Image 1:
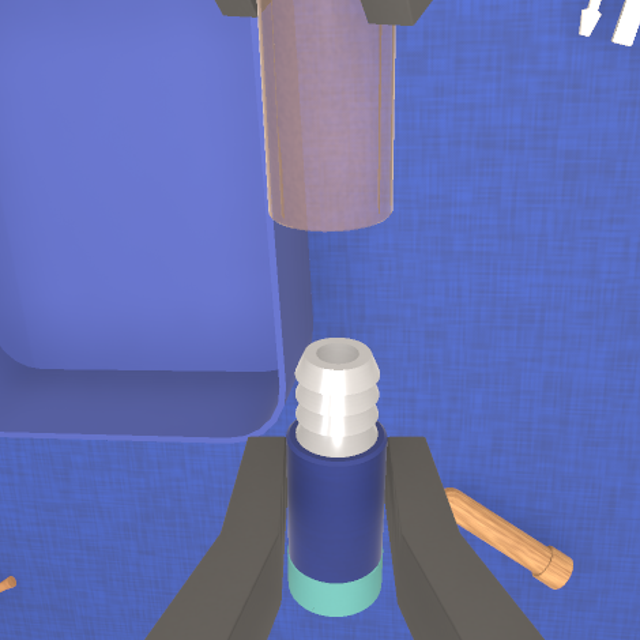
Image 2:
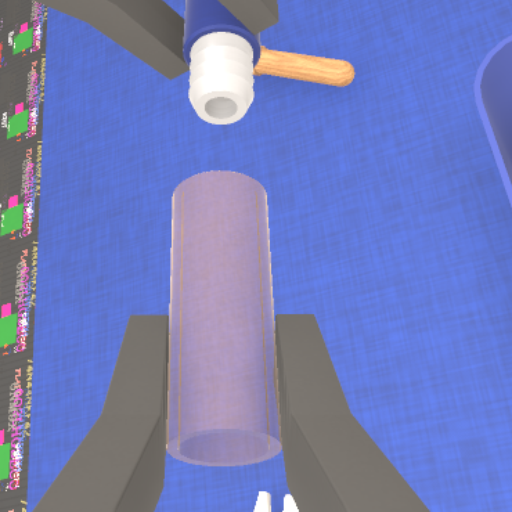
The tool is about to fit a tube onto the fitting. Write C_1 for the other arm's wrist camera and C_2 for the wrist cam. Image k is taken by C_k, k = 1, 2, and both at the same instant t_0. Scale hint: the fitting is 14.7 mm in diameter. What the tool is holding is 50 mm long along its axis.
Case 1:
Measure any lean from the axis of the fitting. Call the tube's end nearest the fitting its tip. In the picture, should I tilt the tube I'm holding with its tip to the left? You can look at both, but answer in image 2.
No
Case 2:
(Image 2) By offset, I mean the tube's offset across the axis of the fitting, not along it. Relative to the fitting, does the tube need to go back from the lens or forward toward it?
Back from the lens, 2.3 mm.
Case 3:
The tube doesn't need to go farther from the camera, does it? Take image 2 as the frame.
Yes, it does.
